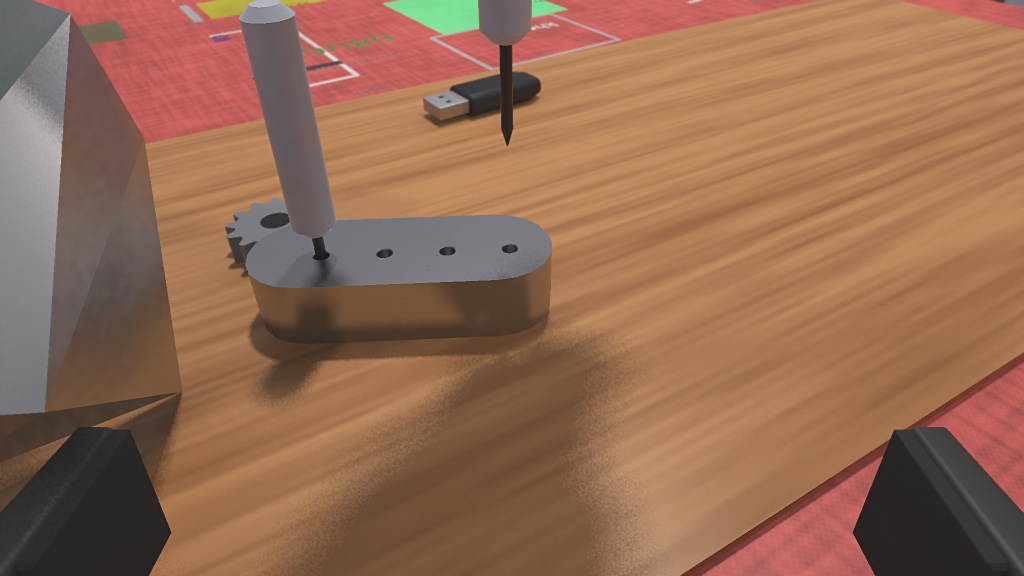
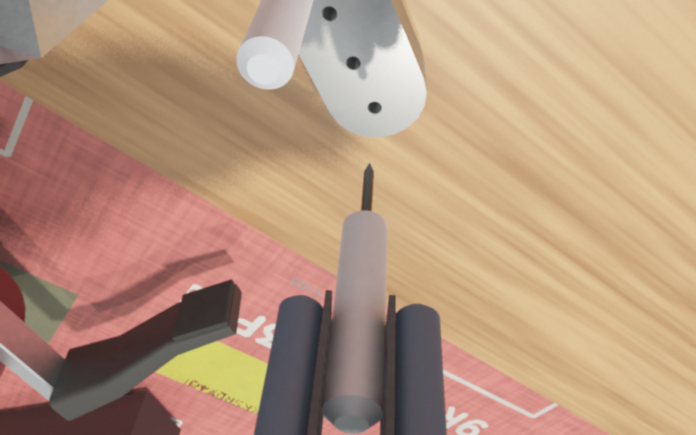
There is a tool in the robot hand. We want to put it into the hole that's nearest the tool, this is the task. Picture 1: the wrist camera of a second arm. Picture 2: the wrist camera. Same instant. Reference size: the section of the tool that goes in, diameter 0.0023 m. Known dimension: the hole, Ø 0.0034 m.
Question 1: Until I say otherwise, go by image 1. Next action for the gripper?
It's lined up and straight, so push it straight in.
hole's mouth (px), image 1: (509, 248)
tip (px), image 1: (507, 145)
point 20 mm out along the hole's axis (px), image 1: (508, 163)
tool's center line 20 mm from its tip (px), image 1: (505, 38)
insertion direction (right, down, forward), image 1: [0.01, 0.80, 0.61]
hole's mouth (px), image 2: (374, 107)
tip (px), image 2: (369, 163)
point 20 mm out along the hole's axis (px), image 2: (371, 153)
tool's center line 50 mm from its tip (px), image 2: (357, 344)
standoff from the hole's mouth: 23.9 mm
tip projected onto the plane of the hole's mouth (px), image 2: (373, 107)
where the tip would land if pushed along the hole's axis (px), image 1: (509, 249)

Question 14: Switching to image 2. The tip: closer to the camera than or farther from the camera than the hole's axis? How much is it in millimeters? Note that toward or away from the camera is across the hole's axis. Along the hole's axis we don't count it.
0.0 mm

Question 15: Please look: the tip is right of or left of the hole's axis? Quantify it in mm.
left, 0.3 mm
